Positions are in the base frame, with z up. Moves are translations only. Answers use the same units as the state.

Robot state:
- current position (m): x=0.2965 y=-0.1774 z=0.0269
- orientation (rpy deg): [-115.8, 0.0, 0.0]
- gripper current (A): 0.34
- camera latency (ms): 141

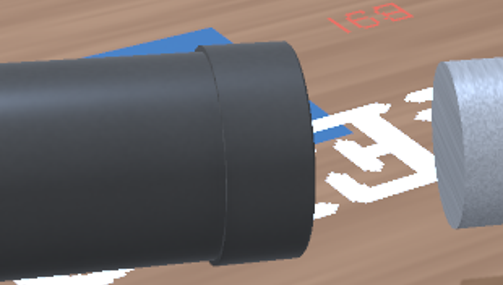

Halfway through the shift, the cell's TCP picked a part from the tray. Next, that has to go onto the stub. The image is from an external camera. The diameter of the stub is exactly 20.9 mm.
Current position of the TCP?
x=0.2965 y=-0.1774 z=0.0269

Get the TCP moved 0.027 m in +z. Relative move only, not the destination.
x=0.0000 y=0.0000 z=0.0270
